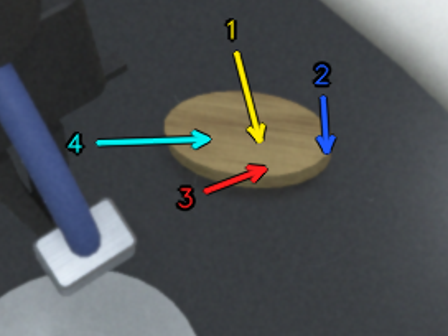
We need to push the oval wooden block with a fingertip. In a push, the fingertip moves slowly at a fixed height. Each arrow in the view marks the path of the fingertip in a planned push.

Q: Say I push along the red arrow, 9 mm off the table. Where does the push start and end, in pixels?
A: From [206, 190] to [263, 169]

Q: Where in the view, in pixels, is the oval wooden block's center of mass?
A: [247, 138]

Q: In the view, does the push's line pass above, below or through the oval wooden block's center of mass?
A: Below it

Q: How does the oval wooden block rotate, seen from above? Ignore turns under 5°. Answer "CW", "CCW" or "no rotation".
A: CCW
